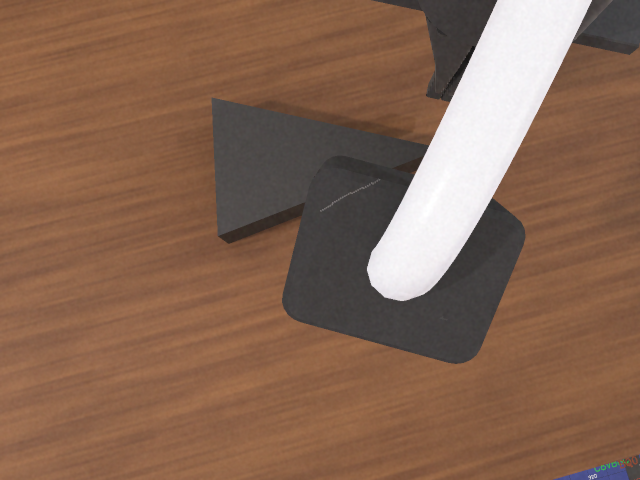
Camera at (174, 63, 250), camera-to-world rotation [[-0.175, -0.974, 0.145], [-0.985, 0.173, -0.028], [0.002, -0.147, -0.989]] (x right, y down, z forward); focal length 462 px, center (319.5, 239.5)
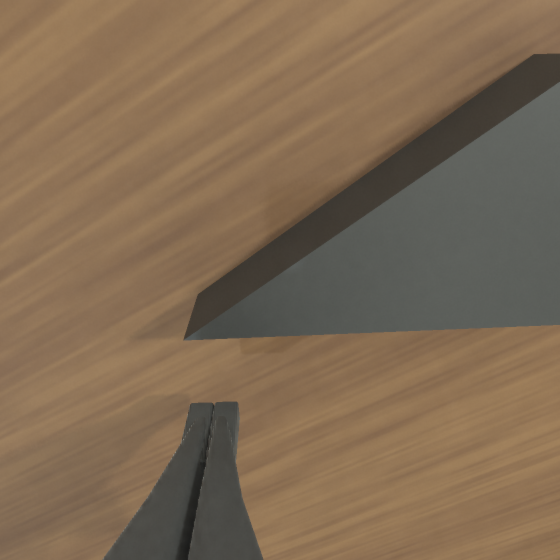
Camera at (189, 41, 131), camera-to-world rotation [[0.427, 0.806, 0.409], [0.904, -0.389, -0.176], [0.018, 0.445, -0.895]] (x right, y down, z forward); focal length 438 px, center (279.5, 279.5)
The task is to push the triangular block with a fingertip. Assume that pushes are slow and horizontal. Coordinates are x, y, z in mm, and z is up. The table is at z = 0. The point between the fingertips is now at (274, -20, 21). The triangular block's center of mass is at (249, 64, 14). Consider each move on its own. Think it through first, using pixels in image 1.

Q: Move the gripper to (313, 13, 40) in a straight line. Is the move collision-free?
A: Path of the gripper's tip: (441, 92) to (370, 13)
Height above the table: 21 mm to 40 mm
Nothing is in the way.
Answer: Yes.

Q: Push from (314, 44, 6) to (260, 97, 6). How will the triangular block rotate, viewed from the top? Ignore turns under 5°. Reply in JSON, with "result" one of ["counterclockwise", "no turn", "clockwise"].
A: Center of mass: (292, 167)
Path: (309, 57) to (231, 163)
Looking along the push, its line passes 31 mm right of the center of mass.
Pushing on the right turns it counterclockwise.
Answer: {"result": "counterclockwise"}
